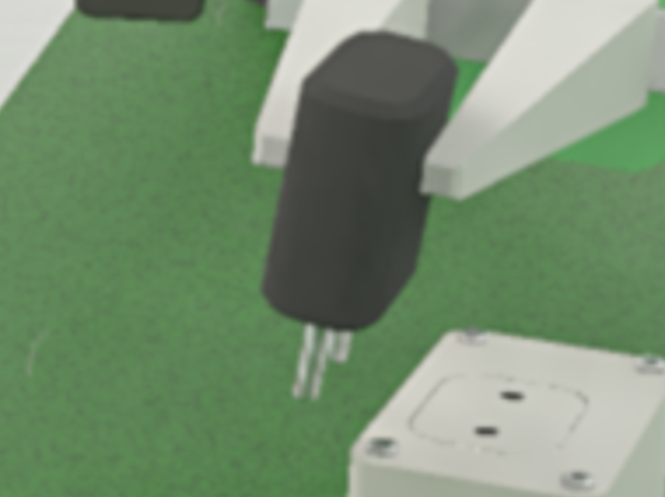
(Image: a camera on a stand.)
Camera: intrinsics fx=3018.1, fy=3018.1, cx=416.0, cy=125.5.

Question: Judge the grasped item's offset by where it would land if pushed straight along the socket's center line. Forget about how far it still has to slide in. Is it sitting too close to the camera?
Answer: Yes

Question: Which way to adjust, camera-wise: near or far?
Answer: Far.

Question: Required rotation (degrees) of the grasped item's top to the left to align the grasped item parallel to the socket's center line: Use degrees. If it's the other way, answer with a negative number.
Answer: 8

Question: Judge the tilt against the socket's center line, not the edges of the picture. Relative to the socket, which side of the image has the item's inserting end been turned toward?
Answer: Left

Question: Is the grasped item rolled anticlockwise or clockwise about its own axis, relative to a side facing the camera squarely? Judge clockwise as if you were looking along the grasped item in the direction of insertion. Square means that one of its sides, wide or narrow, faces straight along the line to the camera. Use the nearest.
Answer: Clockwise

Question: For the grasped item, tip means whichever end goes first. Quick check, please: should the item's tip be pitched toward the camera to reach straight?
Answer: Yes

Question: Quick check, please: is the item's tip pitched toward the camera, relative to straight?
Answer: No
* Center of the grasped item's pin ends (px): [319, 377]
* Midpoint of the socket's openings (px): [499, 413]
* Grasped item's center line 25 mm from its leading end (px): [344, 254]
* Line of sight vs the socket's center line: 68°
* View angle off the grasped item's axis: 64°
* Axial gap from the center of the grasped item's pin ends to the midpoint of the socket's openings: 8 mm
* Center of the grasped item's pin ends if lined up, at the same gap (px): [502, 371]
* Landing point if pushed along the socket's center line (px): [317, 419]
